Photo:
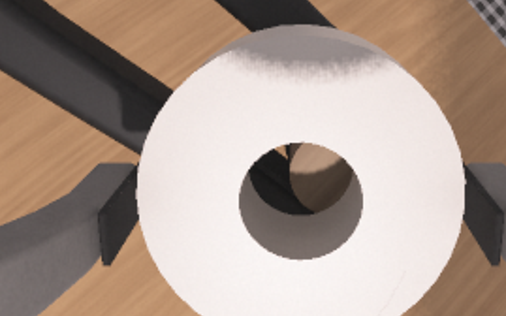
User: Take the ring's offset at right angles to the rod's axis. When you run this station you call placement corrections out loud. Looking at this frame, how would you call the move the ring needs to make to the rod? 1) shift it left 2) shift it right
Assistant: 2
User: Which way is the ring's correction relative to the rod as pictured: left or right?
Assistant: Right
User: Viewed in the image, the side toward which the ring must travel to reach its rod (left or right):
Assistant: Right
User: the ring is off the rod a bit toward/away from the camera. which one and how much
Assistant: toward, 2.4 mm
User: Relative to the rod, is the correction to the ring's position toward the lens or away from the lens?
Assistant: Away from the lens
